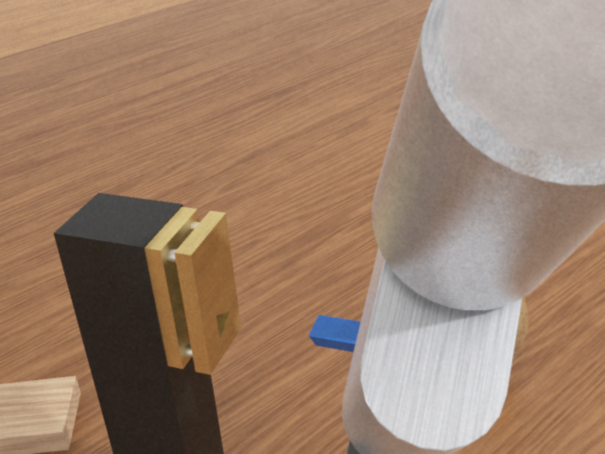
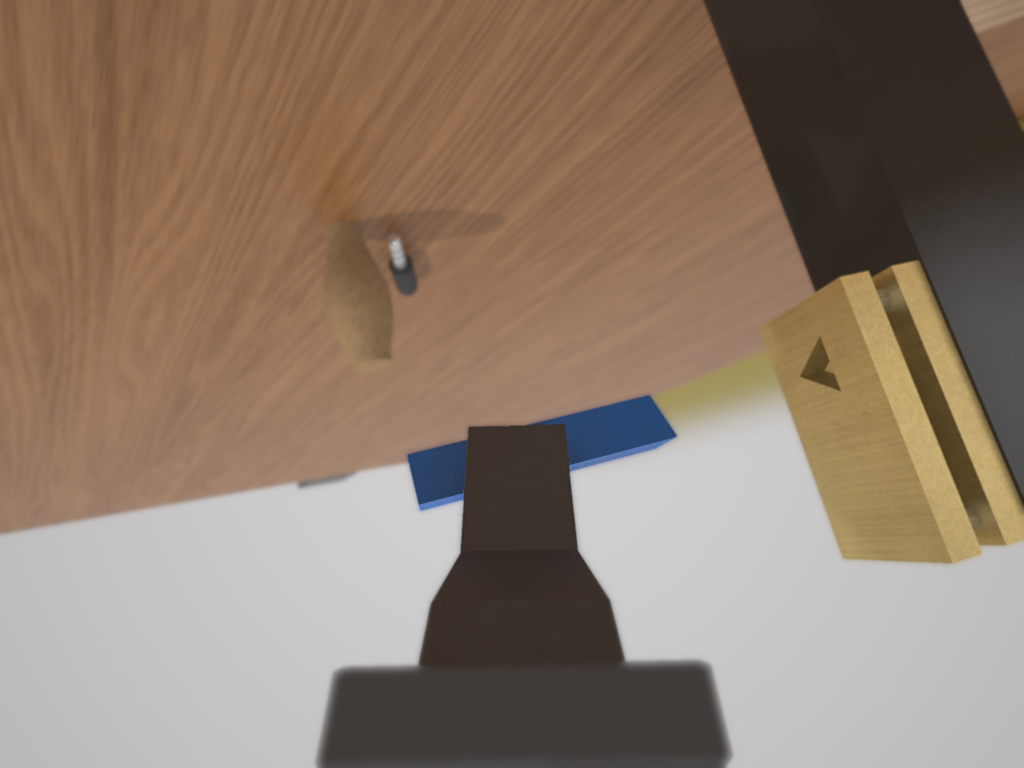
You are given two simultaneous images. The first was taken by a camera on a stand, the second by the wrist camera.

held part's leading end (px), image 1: (314, 331)
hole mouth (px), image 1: (222, 322)
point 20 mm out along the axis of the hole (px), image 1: (267, 330)
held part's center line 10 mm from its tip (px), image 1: (338, 336)
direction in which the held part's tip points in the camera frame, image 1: [-0.94, -0.12, 0.31]
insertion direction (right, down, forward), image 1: [-0.94, -0.13, 0.32]
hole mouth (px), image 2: (819, 368)
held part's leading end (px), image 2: (661, 426)
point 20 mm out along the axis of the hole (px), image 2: (740, 387)
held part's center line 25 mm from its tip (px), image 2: (547, 455)
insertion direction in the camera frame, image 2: [0.96, -0.22, 0.20]
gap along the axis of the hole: 40 mm
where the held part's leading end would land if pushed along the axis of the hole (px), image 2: (826, 384)
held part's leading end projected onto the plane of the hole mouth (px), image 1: (220, 315)
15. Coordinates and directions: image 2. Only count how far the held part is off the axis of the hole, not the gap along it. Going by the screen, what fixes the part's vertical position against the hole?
Bring it higher
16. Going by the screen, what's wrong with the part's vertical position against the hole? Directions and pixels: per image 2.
It's low
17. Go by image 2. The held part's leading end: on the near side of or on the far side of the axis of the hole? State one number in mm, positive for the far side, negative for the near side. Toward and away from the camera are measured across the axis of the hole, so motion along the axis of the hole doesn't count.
-1
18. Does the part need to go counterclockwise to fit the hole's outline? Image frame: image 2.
No
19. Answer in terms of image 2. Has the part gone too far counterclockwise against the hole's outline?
Yes
